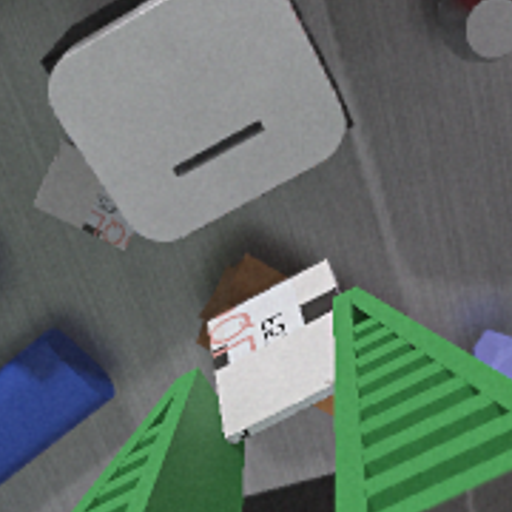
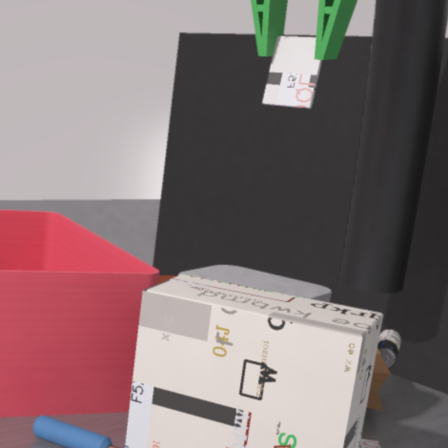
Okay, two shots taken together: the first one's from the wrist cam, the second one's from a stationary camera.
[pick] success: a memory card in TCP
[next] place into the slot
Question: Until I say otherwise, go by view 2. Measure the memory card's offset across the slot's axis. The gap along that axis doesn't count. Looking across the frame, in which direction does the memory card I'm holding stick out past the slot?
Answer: To the left.
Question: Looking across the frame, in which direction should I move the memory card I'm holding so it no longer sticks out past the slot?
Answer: To the right.
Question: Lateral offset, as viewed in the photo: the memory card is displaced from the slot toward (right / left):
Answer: Left
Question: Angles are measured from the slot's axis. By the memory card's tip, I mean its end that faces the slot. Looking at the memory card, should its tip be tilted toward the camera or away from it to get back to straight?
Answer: away
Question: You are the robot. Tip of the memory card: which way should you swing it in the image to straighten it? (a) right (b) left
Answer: a
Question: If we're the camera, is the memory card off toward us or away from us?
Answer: away from us
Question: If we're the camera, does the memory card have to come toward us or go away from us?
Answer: toward us
